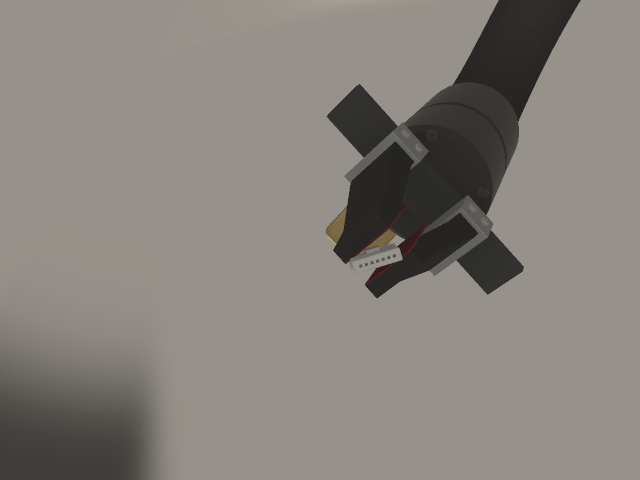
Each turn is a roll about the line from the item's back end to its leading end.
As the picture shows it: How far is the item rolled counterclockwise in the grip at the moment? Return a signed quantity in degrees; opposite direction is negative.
-25

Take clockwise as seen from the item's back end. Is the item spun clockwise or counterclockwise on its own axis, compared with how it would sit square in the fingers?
Counterclockwise

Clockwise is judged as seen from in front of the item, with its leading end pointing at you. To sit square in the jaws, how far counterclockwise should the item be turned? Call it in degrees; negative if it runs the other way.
25
